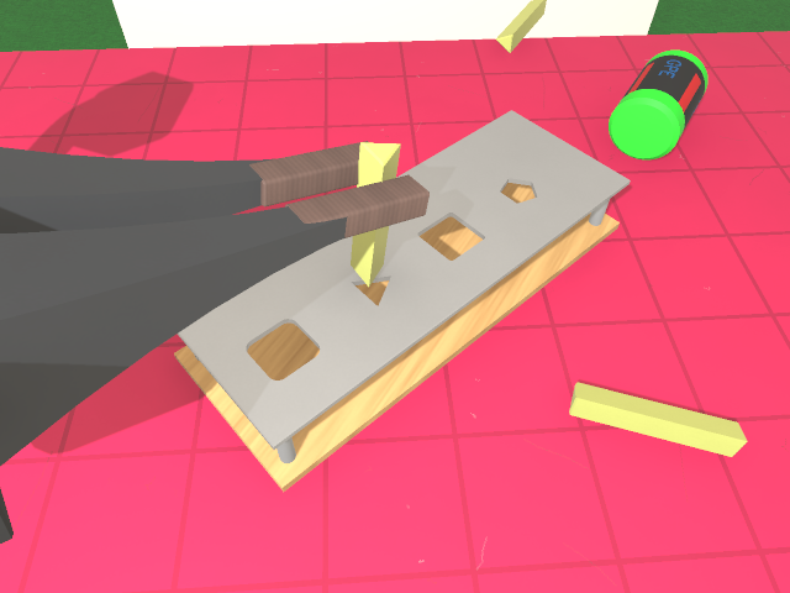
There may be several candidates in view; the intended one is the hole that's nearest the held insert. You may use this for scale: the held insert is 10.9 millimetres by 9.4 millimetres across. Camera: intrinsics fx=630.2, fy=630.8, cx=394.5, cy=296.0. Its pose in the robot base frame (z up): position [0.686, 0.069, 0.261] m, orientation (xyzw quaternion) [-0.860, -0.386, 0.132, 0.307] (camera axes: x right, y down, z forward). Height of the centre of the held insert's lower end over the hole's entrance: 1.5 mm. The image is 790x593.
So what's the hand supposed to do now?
Swing the held insert's top 6° to the left, pivoting on its tip. Twist it 7° anticlockwise, as seen from its top. Move the held insert 1.8 mm to the right and 5.0 mm nearer to the camera. Then guide it straight in.
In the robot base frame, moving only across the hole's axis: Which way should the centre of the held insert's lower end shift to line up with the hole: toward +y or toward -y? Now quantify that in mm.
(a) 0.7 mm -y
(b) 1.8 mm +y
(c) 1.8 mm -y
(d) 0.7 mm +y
c
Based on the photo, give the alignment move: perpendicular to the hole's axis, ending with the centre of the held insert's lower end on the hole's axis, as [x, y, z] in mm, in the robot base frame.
[5.0, -1.8, 0.0]
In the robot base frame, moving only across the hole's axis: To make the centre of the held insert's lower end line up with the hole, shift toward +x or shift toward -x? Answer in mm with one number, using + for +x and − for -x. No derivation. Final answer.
+5.0
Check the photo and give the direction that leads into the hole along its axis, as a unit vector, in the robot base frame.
[0.00, 0.00, -1.00]
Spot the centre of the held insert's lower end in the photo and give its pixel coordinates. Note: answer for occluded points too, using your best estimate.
[367, 273]
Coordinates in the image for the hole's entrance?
[373, 287]
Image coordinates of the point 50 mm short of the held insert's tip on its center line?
[381, 152]
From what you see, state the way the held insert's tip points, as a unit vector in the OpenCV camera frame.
[-0.11, 0.61, 0.79]
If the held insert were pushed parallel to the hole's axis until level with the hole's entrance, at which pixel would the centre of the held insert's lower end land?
[367, 276]
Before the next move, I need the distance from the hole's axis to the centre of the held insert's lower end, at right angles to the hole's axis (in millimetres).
5.3 mm
